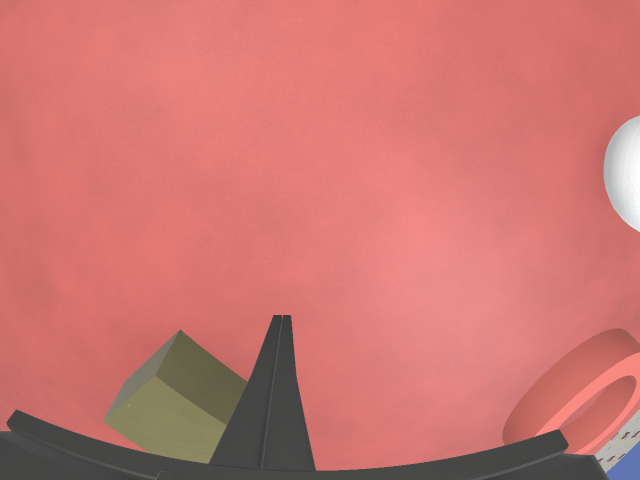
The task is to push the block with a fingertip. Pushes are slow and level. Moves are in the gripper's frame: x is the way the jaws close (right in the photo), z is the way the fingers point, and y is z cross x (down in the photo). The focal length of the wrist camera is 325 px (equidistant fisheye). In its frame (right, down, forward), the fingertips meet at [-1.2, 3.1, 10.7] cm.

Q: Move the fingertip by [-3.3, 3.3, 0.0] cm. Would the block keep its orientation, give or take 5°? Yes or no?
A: Yes

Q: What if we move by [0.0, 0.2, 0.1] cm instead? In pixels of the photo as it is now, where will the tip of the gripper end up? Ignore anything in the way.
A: [283, 334]

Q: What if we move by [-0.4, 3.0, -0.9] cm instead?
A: [274, 407]
